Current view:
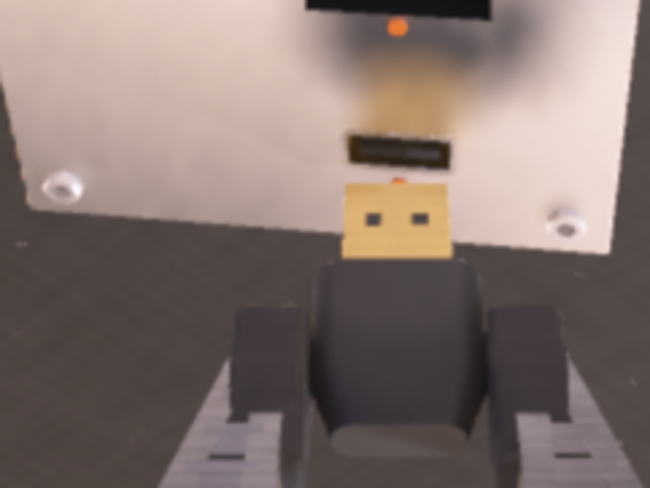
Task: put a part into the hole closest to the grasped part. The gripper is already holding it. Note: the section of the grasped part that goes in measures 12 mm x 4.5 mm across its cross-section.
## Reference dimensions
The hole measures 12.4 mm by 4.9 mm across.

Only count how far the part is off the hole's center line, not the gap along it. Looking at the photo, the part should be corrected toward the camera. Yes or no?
Yes
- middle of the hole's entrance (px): (398, 152)
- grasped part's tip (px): (396, 194)
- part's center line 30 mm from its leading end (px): (399, 428)
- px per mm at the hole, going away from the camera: 6.0
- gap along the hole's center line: 3.4 mm
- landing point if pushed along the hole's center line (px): (399, 173)
